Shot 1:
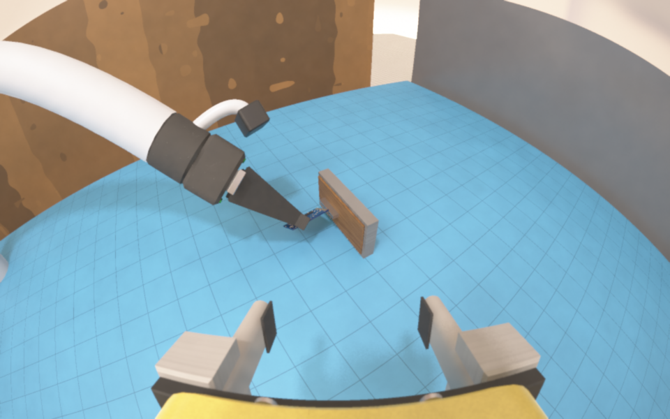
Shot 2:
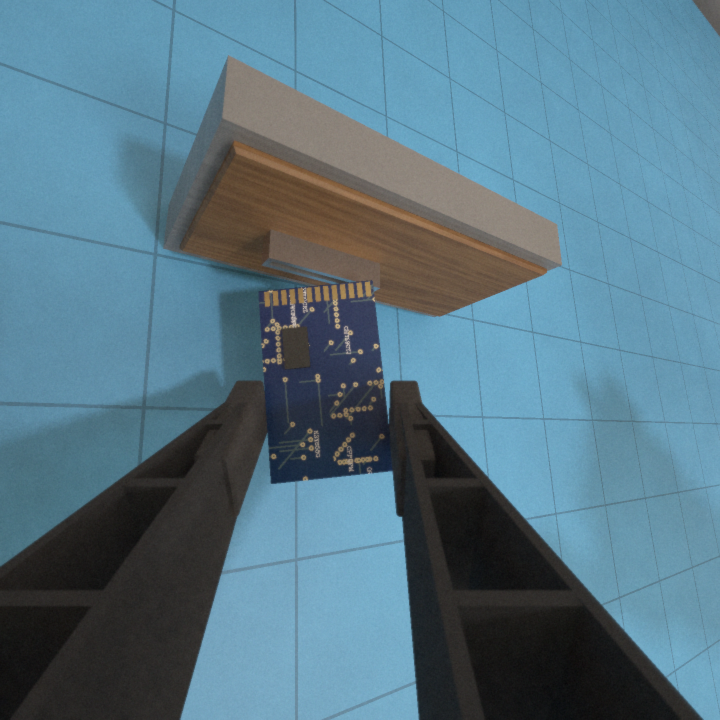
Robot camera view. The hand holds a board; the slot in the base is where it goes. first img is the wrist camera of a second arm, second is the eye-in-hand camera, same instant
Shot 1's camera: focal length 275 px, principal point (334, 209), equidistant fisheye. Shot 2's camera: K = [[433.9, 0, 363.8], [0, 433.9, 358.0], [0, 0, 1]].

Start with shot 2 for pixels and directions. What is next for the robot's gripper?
Tilt the board's rear end 6° to the left and 4° nearer to the camera, pivoting on its leading end. Roll it 34° clockwise, as seen from its rear end. Shift the board 2 mm to the right and 1 mm further from the camera. Then slide it straight in.
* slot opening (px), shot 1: (325, 209)
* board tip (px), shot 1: (322, 208)
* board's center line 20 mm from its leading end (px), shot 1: (307, 217)
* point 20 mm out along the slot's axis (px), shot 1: (309, 215)
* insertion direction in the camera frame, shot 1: [0.86, -0.36, 0.36]
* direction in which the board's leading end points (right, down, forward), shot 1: [0.79, -0.44, 0.43]
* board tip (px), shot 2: (315, 286)
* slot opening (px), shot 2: (324, 277)
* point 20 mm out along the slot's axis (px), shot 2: (322, 356)
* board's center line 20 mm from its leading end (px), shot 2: (323, 368)
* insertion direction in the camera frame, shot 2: [0.00, -0.97, 0.25]
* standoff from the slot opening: 3 mm
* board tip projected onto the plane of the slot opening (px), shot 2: (316, 275)
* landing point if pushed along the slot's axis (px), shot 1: (324, 208)
